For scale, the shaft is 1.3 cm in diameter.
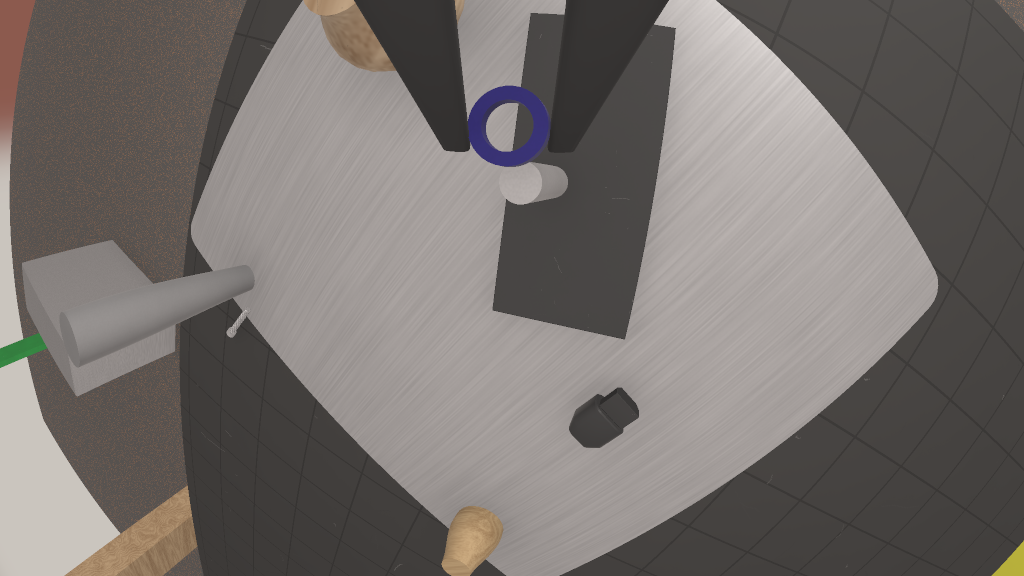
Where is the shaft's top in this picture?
[520, 182]
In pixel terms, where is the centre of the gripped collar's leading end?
[510, 127]
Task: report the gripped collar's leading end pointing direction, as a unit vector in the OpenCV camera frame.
[0.25, -0.23, 0.94]
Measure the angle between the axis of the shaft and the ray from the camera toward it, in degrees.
15.0°
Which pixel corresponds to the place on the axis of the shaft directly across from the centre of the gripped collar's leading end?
[518, 182]
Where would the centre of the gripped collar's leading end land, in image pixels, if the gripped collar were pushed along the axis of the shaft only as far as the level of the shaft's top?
[512, 128]
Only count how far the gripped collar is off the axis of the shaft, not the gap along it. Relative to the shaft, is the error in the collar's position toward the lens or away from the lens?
Away from the lens
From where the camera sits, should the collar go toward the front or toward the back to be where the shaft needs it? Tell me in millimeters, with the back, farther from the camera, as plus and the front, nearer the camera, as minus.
-5 mm
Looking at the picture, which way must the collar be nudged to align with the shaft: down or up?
Down
